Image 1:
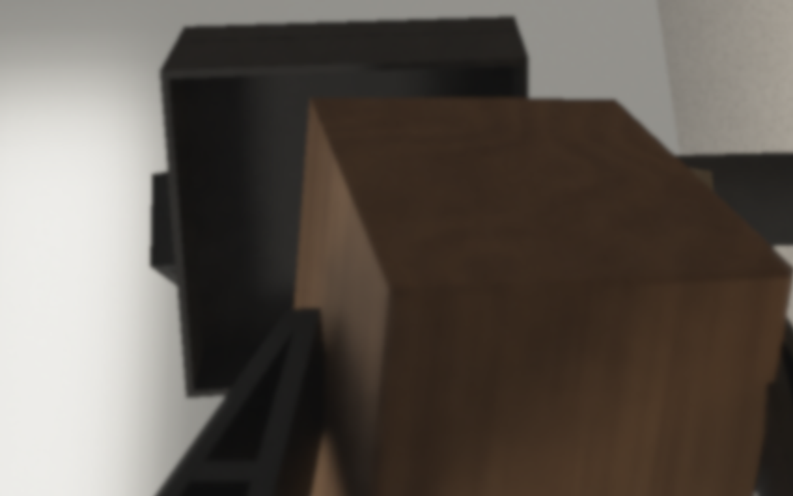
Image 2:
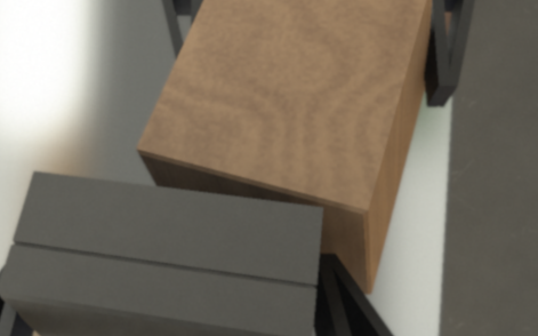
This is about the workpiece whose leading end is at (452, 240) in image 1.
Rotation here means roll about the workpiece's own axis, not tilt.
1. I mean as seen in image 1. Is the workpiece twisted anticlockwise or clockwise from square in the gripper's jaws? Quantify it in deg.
Clockwise, 7°
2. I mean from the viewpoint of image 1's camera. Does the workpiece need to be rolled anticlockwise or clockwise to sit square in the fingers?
Anticlockwise
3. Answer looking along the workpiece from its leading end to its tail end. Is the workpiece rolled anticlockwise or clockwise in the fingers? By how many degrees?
Anticlockwise, 7°
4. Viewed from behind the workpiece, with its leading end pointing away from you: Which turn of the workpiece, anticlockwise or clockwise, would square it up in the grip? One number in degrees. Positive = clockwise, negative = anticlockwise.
-7
